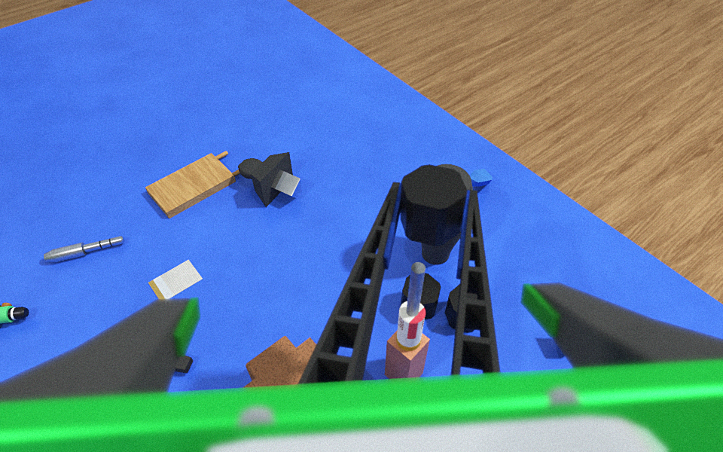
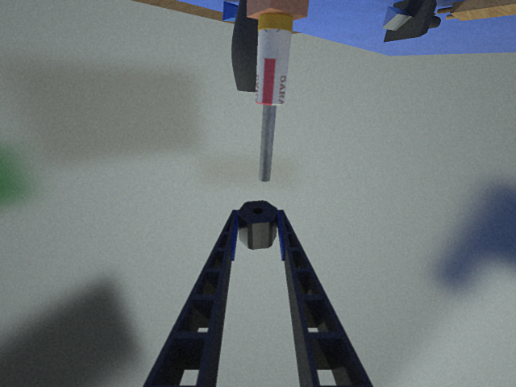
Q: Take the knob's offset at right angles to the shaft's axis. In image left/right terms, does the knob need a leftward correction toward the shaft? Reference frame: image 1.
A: Yes

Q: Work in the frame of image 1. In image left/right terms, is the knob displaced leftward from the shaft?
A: No

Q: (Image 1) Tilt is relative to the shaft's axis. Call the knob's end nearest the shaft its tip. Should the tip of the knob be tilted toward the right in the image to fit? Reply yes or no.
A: no

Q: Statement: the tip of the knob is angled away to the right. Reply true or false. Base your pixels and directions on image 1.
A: true

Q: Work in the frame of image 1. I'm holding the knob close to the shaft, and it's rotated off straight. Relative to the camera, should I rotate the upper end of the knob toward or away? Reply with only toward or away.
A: toward

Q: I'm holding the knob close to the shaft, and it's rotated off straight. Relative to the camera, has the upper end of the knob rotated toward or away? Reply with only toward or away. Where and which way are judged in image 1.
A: away

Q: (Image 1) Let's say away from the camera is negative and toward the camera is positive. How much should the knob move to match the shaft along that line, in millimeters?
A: +6.3 mm
